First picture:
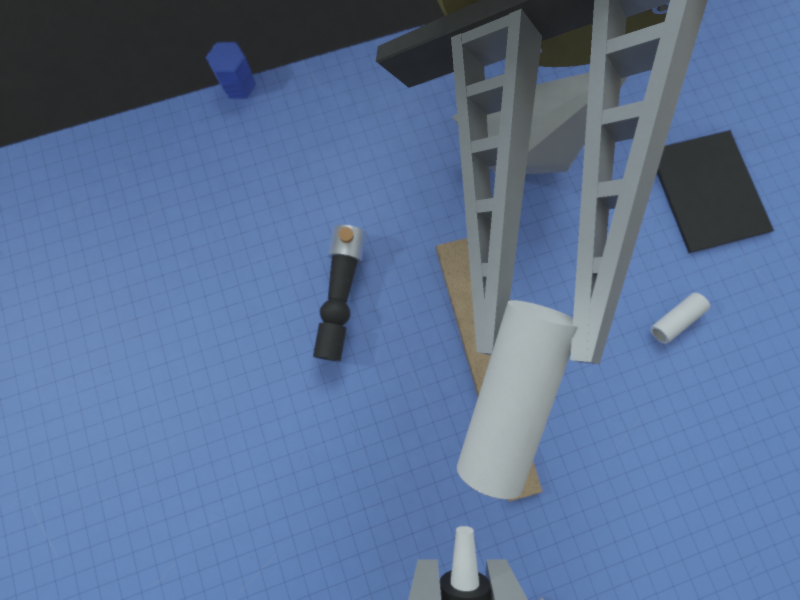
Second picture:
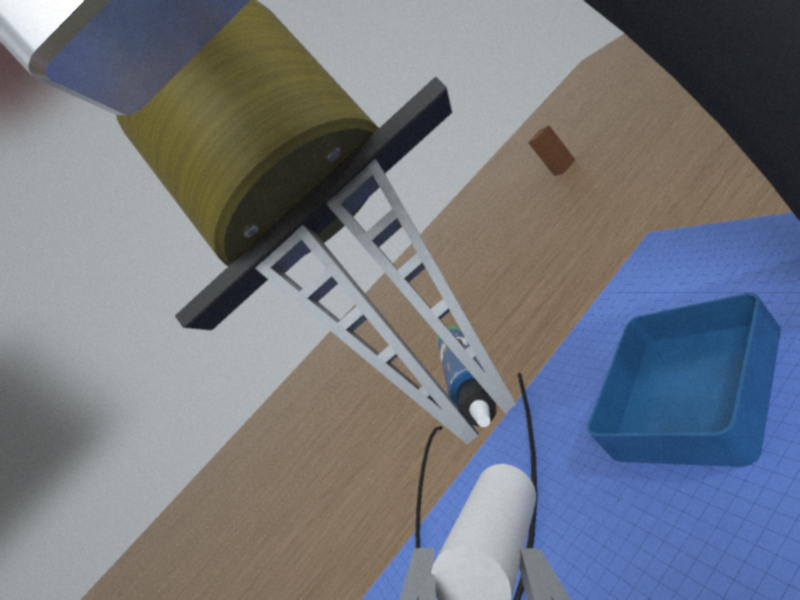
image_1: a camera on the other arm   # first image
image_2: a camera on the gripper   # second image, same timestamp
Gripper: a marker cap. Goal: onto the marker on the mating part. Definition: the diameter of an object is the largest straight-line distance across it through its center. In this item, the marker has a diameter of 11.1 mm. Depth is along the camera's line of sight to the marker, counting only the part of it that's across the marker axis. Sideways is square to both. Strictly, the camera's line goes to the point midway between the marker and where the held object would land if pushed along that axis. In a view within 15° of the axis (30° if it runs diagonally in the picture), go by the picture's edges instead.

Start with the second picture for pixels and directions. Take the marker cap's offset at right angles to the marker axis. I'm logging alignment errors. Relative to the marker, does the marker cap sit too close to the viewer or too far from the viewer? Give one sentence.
It sits too far from the viewer.
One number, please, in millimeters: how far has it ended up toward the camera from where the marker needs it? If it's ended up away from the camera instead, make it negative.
-18.7 mm
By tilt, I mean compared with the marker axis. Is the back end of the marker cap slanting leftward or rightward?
It slants leftward.
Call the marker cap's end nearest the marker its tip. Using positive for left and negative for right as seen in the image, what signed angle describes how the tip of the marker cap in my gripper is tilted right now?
-18°
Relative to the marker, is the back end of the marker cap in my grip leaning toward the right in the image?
No
